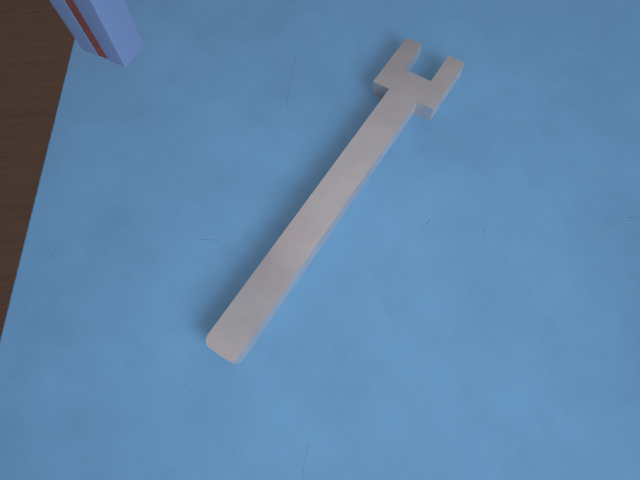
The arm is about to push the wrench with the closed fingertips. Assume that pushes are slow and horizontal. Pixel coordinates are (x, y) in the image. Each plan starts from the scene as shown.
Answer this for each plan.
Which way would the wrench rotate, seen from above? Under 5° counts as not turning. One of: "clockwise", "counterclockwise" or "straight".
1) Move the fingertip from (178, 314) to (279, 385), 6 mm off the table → counterclockwise
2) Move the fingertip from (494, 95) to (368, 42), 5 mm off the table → counterclockwise
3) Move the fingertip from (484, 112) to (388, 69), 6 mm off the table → counterclockwise
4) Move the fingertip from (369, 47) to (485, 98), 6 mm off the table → clockwise
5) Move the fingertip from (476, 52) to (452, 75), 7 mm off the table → straight
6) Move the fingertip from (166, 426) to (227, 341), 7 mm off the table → straight
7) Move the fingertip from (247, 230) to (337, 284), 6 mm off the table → counterclockwise
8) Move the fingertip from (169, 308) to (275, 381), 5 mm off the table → counterclockwise
